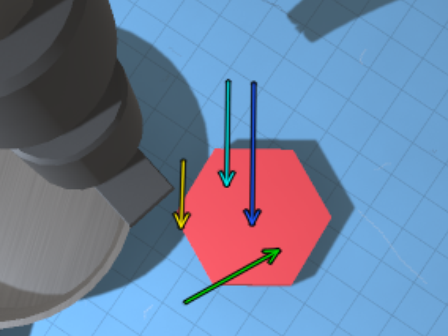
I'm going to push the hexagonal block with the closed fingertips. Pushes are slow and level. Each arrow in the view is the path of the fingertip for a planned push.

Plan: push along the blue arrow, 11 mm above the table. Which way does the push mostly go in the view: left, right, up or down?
down

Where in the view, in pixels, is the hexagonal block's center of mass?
(252, 217)

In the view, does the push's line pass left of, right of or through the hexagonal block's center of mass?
Through it

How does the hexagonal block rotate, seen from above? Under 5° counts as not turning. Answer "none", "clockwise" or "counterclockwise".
none
